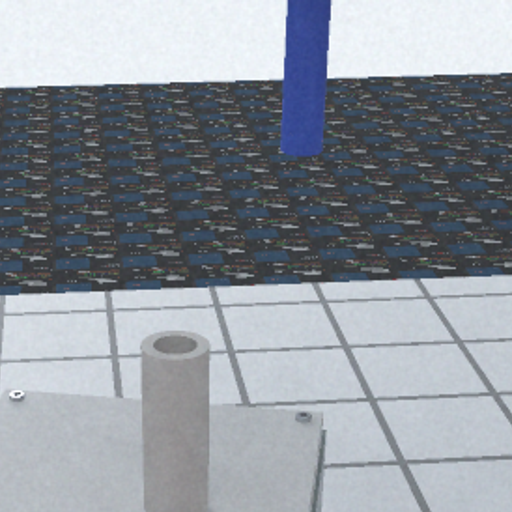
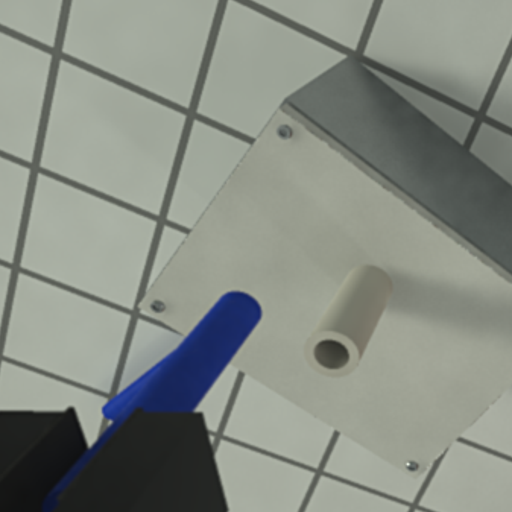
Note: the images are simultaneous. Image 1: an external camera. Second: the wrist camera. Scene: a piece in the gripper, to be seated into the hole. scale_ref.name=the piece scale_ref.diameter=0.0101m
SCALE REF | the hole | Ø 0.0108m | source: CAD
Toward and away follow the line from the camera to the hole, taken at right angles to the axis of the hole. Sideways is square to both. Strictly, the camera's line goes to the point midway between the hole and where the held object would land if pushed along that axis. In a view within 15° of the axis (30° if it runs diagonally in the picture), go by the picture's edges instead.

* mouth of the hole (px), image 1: (175, 344)
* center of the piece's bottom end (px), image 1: (301, 149)
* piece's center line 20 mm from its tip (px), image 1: (305, 65)
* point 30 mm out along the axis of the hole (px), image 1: (174, 225)
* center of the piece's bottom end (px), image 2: (239, 309)
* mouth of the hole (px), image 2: (331, 354)
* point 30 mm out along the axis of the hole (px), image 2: (298, 414)
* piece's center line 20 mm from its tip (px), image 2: (202, 356)
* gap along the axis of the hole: 0.041 m
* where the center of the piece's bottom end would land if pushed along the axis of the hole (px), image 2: (298, 239)
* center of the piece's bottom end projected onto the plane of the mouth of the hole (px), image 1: (294, 306)
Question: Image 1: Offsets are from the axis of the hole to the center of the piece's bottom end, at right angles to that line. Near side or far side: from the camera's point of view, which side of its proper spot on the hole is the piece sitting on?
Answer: Far side
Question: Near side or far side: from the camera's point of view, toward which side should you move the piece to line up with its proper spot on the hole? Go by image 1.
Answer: Near side
